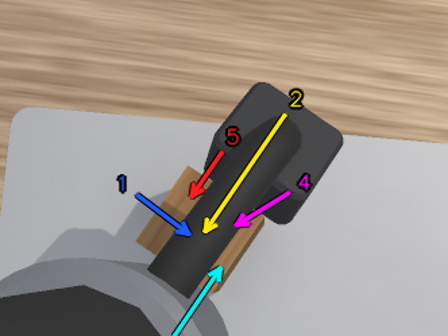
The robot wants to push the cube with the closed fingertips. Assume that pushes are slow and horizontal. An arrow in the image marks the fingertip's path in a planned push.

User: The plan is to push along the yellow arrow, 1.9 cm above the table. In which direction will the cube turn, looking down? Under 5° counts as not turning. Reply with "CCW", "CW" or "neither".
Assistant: neither

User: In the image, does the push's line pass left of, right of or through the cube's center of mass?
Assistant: Through it

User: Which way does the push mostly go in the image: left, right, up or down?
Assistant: down
